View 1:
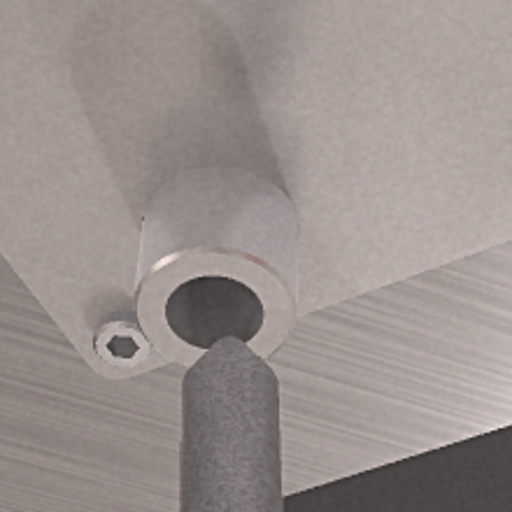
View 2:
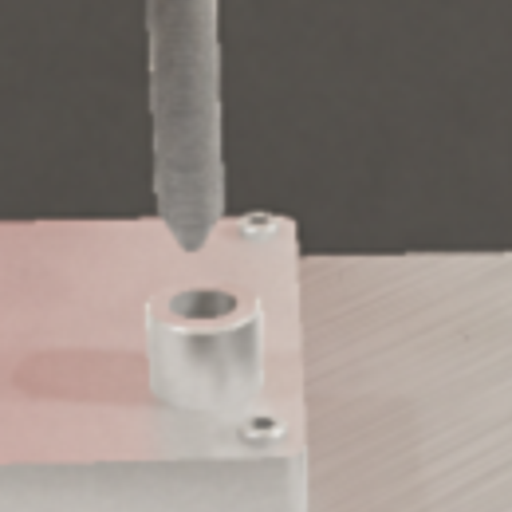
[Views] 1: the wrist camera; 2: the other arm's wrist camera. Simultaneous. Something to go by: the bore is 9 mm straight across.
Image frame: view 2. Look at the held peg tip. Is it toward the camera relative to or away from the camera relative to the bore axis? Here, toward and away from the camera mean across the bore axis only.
away

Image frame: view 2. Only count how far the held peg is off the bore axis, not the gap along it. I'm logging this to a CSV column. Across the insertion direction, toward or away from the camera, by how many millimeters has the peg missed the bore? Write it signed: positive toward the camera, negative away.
-3

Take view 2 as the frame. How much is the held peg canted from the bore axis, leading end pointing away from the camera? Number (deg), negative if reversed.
-3

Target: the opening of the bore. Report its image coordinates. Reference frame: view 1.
(214, 313)

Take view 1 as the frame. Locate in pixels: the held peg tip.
(229, 348)

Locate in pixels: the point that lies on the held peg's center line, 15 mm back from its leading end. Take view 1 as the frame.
(231, 472)

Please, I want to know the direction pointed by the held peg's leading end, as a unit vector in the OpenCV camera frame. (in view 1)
[0.00, -0.80, 0.60]

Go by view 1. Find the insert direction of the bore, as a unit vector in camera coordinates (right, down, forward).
[0.05, -0.81, 0.58]

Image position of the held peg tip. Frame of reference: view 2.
(191, 247)

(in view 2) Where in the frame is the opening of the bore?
(202, 304)

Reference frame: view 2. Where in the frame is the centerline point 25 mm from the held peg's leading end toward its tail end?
(183, 53)

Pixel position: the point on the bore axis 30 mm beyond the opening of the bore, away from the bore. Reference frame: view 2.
(191, 78)

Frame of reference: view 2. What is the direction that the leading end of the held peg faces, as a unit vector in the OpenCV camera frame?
[-0.01, 0.83, 0.56]

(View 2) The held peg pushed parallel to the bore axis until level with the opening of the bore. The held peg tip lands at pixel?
(194, 295)

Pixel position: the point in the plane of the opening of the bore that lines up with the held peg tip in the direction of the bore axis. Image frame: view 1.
(233, 295)
